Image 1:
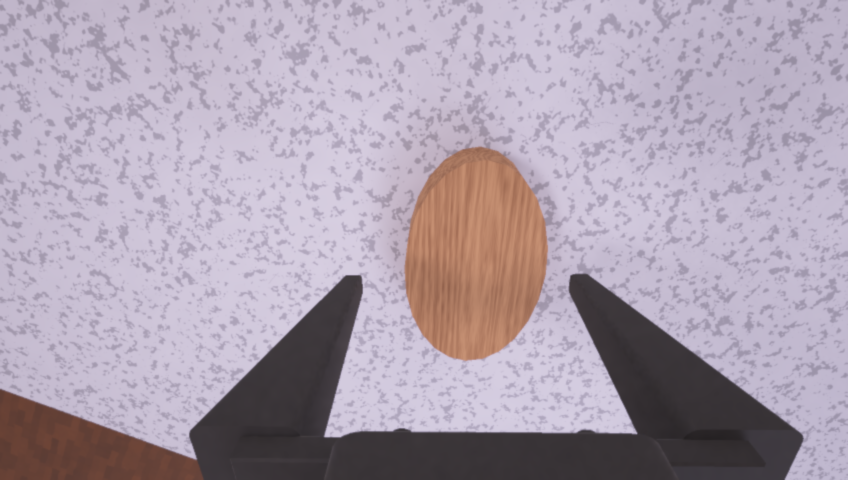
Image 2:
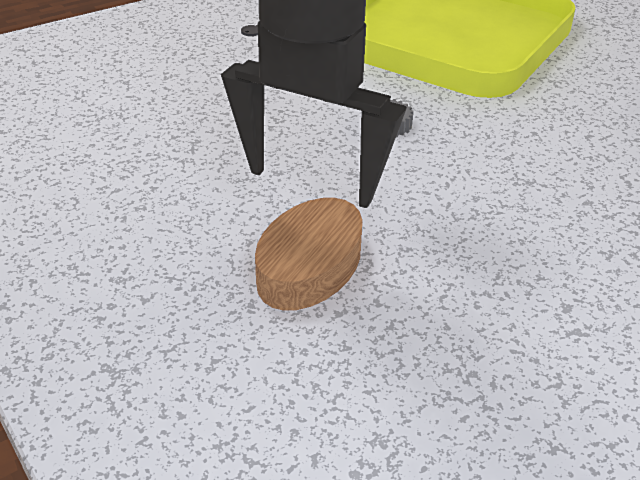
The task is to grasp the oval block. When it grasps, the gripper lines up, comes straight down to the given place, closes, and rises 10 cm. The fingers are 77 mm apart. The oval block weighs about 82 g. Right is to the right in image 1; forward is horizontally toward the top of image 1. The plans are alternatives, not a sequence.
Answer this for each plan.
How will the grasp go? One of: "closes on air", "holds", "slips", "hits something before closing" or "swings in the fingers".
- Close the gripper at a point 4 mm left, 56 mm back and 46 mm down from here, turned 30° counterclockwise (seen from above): hits something before closing
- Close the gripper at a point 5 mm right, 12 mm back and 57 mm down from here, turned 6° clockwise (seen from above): holds
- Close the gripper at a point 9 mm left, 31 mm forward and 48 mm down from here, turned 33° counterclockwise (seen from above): slips
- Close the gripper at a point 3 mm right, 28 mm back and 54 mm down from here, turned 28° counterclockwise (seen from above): hits something before closing
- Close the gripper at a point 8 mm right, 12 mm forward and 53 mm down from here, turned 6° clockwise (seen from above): holds
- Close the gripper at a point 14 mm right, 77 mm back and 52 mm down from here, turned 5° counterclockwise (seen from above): closes on air
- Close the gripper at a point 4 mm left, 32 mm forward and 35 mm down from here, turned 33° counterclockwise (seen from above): slips
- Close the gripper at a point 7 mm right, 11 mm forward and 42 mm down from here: slips
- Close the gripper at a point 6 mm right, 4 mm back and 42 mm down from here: holds
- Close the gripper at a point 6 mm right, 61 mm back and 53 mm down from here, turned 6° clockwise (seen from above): slips
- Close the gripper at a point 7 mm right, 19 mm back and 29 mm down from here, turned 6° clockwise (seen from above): closes on air
